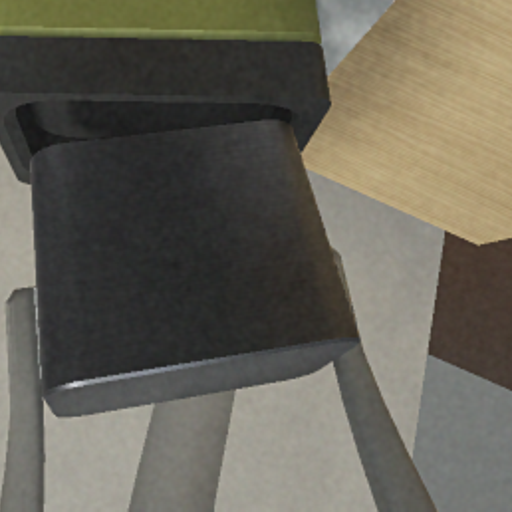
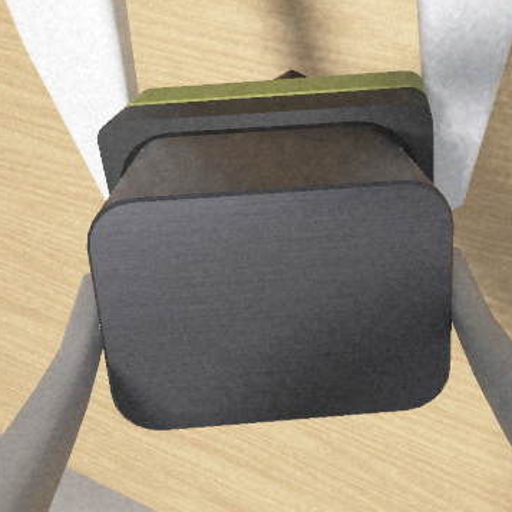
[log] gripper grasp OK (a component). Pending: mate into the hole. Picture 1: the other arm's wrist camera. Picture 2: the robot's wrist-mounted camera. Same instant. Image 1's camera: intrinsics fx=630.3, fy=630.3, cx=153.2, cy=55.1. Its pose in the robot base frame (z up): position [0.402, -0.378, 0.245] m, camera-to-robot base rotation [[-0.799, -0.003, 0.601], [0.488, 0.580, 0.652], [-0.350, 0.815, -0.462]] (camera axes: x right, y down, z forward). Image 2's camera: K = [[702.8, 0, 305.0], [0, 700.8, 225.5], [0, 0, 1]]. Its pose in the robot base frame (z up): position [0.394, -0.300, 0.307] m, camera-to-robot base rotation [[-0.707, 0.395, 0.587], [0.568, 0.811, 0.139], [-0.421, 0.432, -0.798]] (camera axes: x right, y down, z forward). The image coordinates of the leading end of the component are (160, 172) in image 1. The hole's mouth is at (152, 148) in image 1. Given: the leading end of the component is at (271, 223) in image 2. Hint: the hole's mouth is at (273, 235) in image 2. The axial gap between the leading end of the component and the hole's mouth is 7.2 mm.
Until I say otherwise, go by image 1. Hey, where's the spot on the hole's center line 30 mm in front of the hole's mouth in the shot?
(151, 302)
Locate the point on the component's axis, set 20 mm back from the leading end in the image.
(178, 276)
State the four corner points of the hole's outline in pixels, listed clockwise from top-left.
(5, 104), (303, 108), (263, 181), (36, 178)
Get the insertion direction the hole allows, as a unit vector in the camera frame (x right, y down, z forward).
[0.01, -0.87, 0.50]
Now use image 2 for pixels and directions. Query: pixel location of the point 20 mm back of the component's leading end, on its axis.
(274, 265)
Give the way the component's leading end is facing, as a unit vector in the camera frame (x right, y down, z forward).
[-0.07, -0.33, 0.94]
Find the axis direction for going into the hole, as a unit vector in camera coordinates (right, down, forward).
[0.08, -0.43, 0.90]
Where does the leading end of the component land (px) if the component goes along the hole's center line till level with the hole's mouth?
(276, 207)
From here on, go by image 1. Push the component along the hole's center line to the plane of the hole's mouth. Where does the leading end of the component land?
(160, 137)
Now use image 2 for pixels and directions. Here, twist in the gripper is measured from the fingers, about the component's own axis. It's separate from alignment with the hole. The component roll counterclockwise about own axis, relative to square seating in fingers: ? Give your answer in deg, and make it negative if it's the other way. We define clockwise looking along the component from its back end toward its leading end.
0
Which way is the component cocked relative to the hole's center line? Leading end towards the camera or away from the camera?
Away
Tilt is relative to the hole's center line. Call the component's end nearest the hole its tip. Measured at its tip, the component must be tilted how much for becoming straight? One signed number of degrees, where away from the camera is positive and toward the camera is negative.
-8°
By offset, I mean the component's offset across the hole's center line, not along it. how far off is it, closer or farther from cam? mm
closer, 6 mm
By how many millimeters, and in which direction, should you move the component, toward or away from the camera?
6 mm away from the camera
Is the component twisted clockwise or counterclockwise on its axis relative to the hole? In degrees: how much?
2° clockwise
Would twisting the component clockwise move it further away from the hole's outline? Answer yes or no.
Yes
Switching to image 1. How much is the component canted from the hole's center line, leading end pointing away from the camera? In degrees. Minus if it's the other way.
5
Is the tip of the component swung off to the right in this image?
No.
